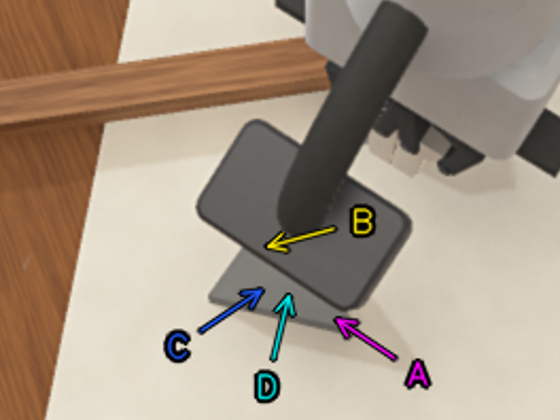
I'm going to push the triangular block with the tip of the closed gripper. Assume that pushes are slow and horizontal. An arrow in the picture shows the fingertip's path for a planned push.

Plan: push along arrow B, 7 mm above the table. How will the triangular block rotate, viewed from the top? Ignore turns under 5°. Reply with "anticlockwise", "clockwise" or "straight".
anticlockwise

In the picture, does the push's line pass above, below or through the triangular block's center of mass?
Above it

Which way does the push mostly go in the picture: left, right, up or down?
left

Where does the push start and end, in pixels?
From [333, 228] to [268, 246]
